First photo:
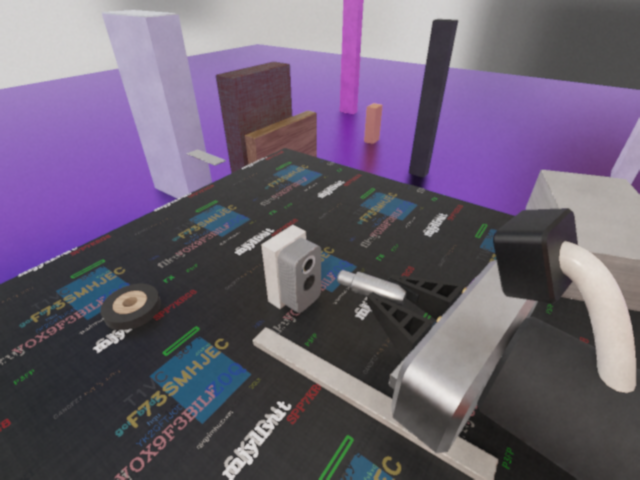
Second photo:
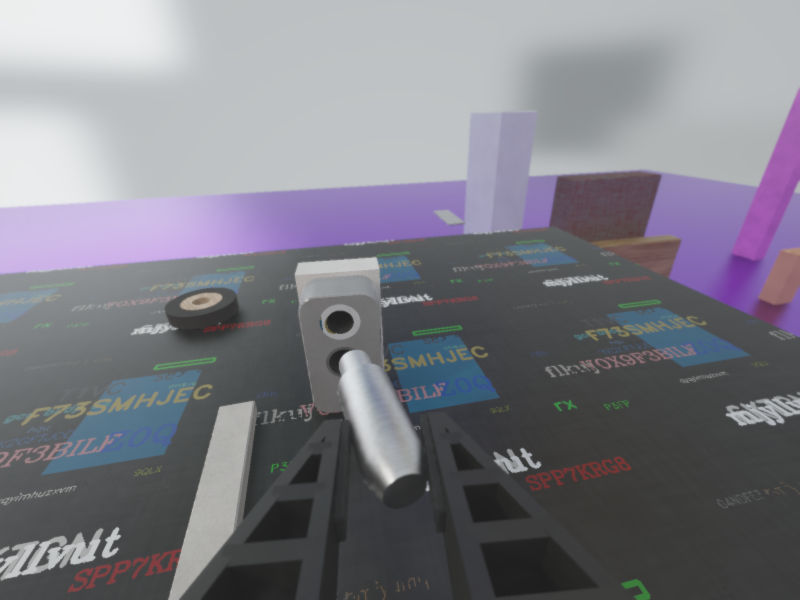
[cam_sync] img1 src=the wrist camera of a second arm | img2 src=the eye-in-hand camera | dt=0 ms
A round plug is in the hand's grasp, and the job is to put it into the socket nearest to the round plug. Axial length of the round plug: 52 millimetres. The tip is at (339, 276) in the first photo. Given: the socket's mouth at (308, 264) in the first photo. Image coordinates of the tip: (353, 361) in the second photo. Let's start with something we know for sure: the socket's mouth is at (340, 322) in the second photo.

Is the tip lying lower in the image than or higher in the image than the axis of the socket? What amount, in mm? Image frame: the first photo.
Higher, 4 mm

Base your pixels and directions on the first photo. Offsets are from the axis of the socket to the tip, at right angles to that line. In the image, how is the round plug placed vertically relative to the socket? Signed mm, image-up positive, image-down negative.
+4 mm

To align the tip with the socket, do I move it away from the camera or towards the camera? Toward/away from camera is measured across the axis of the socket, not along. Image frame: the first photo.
Towards

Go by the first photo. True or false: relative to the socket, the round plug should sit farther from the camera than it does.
False

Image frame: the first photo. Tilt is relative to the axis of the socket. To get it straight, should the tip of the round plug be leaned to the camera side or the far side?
Lean it 7° to the far side.

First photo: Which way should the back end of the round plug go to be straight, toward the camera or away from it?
Toward the camera, by 7°.

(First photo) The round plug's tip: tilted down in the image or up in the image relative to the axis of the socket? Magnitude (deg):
Down, 9 deg

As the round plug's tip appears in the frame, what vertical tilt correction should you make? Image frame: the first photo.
Tip tilted up
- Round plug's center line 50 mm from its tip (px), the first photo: (401, 297)
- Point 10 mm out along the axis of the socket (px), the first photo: (318, 269)
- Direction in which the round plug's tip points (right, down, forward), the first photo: [-0.88, -0.27, 0.40]
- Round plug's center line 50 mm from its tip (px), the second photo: (401, 482)
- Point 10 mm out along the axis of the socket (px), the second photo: (340, 335)
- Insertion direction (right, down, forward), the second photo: [-0.14, -0.45, 0.88]
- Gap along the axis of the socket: 28 mm
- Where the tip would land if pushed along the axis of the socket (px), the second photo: (351, 320)
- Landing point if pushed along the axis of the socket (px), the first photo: (312, 261)

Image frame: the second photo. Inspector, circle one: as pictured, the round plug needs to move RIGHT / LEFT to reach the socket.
Left

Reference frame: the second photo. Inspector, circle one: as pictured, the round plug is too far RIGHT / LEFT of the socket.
Right
